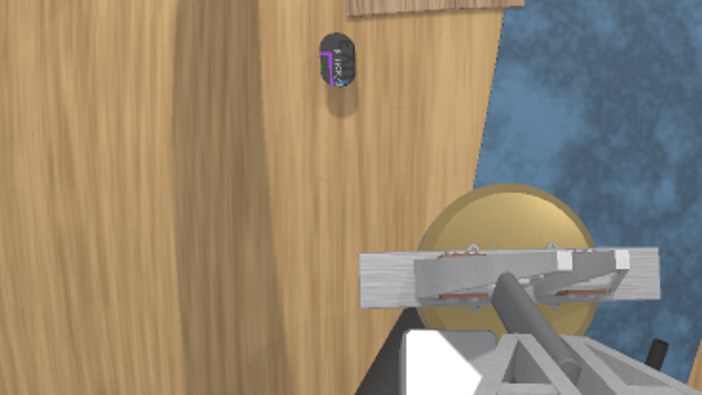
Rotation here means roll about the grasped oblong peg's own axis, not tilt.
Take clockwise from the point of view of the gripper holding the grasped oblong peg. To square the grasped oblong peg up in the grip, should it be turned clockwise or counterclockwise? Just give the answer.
Counterclockwise
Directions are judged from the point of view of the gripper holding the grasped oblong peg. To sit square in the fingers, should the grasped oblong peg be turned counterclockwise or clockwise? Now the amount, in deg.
13 degrees counterclockwise
